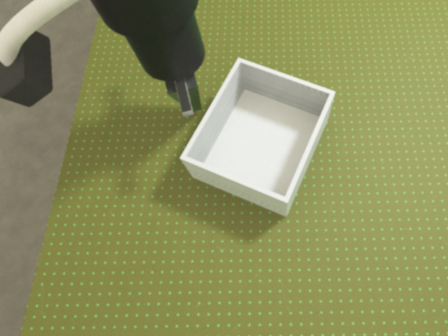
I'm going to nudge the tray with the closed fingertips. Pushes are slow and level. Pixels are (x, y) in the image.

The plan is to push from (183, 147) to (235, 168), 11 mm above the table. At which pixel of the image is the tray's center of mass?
(262, 138)

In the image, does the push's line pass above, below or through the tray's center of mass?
Below it

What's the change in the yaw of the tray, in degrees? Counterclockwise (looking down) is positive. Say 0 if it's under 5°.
29
